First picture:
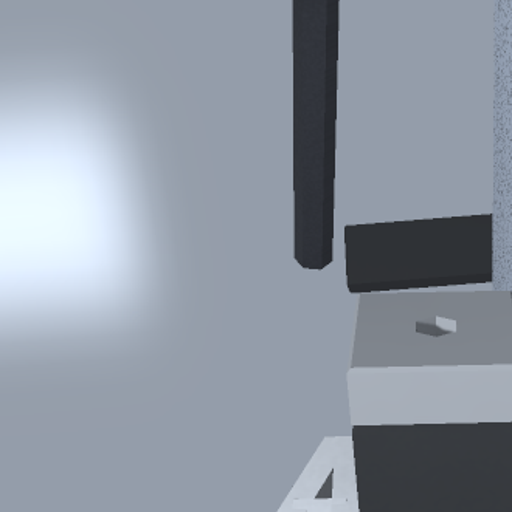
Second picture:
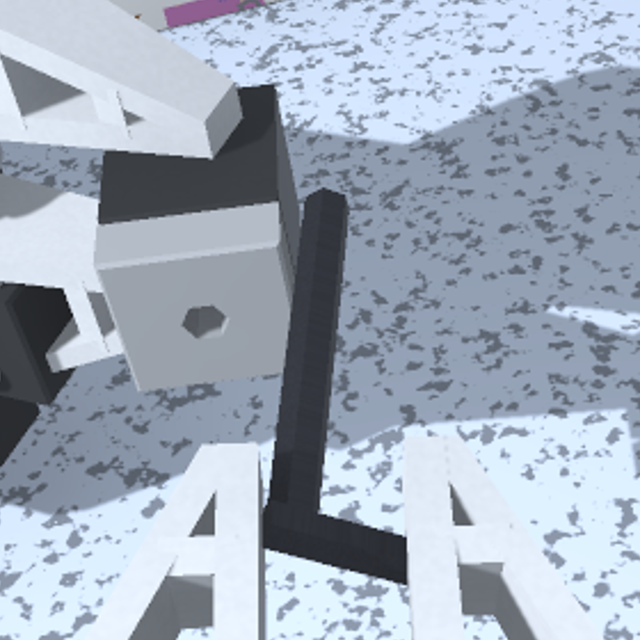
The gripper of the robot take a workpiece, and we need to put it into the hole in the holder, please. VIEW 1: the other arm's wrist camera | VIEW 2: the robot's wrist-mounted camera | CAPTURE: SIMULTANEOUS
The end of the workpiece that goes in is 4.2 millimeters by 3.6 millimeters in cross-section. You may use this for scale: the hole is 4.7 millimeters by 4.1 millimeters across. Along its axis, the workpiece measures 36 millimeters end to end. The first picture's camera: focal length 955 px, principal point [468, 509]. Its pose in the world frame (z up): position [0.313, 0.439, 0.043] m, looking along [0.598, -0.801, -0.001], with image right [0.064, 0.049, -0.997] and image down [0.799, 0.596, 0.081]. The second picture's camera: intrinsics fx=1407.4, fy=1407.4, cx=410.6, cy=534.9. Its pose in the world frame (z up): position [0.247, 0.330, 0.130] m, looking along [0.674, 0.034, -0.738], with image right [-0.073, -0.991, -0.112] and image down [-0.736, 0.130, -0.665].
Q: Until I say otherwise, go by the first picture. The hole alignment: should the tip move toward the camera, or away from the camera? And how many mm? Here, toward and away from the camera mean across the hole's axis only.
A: 15 mm toward
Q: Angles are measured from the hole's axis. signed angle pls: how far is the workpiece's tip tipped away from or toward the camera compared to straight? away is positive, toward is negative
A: +9°
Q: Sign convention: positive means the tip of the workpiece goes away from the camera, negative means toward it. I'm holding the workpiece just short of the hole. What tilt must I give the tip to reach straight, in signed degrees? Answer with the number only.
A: -9
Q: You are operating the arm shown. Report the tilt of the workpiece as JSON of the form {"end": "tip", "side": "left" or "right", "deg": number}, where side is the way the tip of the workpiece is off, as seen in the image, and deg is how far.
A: {"end": "tip", "side": "left", "deg": 6}
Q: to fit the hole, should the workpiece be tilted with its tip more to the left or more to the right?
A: right
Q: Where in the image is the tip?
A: [313, 261]
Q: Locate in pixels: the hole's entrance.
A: [436, 326]
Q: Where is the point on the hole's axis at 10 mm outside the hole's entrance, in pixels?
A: [433, 228]
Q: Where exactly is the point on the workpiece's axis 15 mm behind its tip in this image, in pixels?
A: [314, 127]
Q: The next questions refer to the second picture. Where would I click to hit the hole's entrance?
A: [205, 322]
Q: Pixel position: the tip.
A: [327, 202]
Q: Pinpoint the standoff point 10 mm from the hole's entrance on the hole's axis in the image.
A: [204, 396]
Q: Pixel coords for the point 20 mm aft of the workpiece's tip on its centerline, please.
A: [307, 382]
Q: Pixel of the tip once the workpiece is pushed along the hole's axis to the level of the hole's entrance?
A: [326, 192]
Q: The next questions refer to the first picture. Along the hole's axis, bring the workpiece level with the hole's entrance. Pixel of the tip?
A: [314, 274]
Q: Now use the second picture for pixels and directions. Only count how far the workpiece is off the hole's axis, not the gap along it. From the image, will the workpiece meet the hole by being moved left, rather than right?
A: Yes
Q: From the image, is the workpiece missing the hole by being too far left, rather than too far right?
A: No
